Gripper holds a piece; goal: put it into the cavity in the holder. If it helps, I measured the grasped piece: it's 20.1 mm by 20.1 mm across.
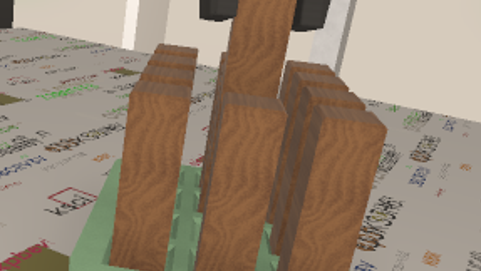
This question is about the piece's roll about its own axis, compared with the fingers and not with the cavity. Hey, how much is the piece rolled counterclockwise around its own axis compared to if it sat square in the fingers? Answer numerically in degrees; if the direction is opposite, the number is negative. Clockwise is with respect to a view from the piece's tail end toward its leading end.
-10
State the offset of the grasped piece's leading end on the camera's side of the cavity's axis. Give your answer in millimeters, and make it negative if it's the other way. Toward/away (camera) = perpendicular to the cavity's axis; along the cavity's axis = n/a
-1.7
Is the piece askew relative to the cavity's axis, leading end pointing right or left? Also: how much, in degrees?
0 deg
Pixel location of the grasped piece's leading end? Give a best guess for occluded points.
[233, 167]
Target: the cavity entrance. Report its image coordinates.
[221, 233]
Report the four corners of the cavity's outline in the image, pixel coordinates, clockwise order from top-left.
[196, 218], [246, 226], [249, 248], [194, 240]
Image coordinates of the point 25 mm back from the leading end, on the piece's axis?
[244, 106]
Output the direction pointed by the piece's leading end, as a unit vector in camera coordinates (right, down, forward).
[-0.10, 0.93, 0.36]
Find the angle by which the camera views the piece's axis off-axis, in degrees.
72
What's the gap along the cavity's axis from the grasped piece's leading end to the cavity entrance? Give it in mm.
28.8 mm
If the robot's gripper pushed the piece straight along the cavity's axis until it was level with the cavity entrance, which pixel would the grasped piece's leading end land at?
[221, 231]
